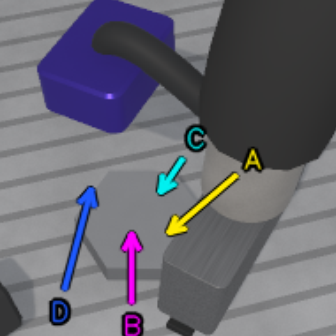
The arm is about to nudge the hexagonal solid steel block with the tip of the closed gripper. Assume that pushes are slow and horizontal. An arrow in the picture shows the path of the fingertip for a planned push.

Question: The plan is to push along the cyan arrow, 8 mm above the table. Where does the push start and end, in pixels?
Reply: From (182, 159) to (160, 191)

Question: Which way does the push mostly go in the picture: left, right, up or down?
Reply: down

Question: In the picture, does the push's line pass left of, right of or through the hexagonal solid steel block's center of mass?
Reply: Through it

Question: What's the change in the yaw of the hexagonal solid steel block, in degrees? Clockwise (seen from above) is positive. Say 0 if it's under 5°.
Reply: 0
